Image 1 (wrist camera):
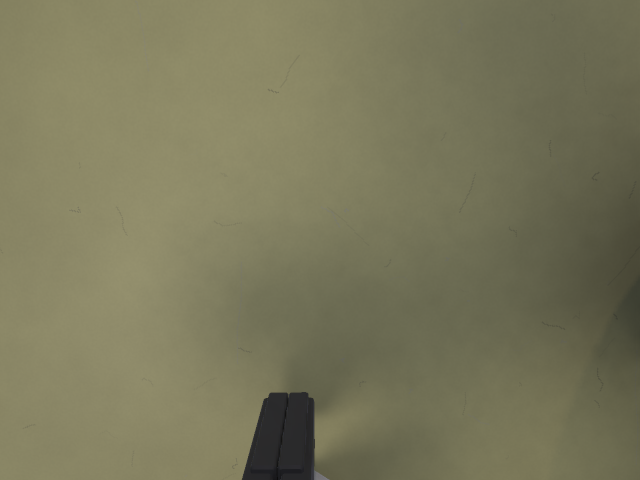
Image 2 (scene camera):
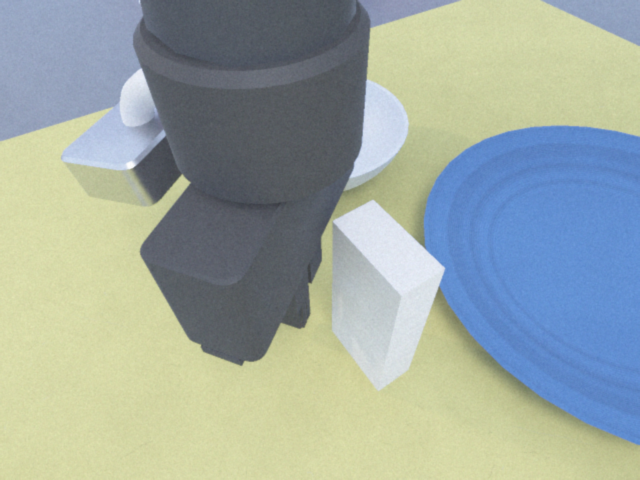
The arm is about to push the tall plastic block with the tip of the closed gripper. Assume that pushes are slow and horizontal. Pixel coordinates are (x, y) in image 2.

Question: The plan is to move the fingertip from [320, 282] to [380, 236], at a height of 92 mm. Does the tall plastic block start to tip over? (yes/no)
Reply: yes

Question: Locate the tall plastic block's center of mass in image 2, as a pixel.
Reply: [375, 306]
